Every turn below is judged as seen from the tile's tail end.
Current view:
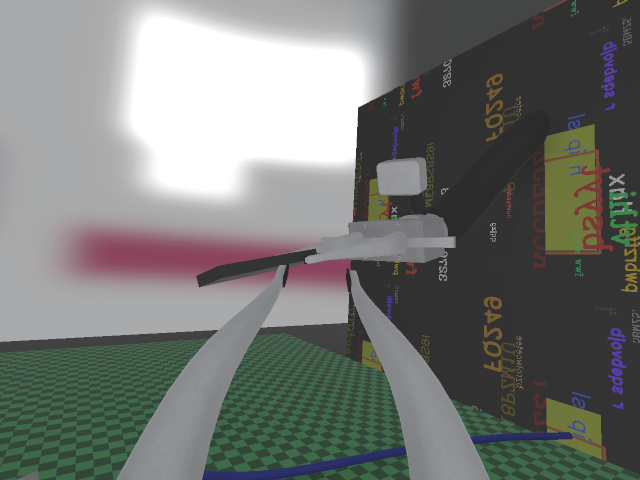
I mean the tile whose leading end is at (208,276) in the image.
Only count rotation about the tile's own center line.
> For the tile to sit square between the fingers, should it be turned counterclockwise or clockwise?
Counterclockwise
